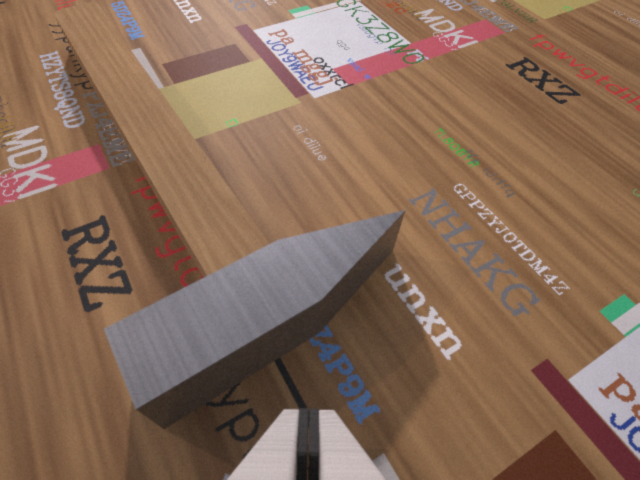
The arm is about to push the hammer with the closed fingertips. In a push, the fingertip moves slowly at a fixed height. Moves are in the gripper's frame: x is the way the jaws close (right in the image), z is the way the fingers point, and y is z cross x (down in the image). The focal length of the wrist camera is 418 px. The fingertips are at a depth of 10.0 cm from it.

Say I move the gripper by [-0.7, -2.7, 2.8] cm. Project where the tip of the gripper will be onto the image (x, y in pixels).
[286, 278]

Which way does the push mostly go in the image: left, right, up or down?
up

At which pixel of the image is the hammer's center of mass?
[239, 282]

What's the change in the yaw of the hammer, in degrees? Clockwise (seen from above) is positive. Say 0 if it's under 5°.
-12

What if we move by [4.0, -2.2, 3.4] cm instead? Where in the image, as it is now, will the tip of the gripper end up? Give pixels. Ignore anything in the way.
[441, 291]

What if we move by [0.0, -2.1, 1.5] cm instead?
[311, 315]
